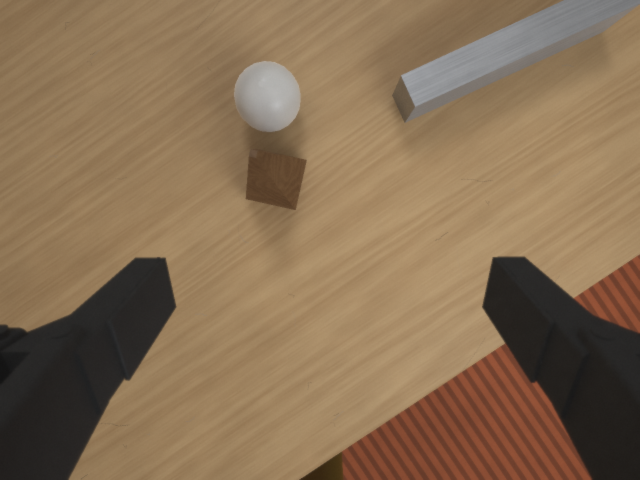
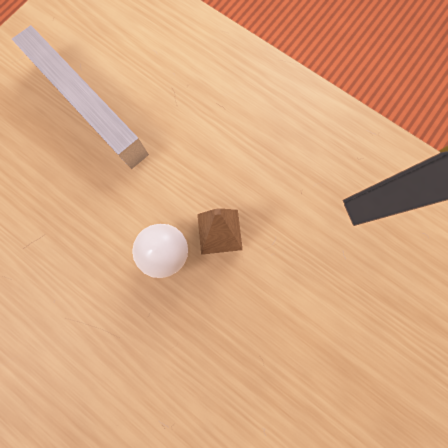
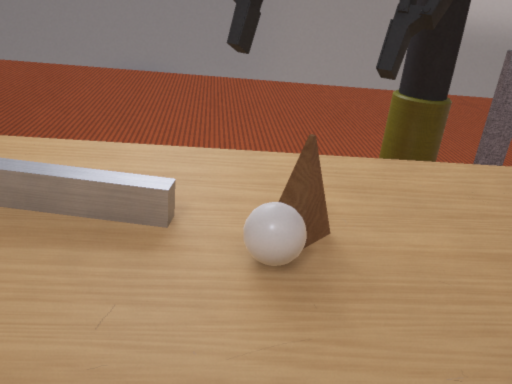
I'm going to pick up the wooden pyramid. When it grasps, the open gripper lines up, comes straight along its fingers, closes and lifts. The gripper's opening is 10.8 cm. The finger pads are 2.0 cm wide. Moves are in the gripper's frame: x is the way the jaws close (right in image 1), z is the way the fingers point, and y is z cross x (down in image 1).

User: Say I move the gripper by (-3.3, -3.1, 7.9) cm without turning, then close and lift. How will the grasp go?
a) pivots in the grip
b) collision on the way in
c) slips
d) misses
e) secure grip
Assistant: e

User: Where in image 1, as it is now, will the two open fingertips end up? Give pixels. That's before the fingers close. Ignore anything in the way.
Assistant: (156, 147) and (369, 145)

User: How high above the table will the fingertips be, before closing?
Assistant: 5.1 cm

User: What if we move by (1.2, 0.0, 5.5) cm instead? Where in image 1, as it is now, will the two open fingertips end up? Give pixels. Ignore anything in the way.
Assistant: (240, 222) and (466, 221)

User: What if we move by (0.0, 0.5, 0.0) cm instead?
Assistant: (174, 295) and (484, 295)

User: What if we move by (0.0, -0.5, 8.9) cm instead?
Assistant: (231, 190) and (425, 189)

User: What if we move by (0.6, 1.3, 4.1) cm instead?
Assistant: (225, 260) and (460, 259)

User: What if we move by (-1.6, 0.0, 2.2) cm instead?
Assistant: (153, 254) and (424, 253)

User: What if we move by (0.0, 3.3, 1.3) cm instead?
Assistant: (198, 333) and (459, 334)

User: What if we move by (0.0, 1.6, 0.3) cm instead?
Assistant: (183, 315) and (475, 315)

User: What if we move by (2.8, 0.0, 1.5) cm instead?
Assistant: (259, 261) and (546, 260)
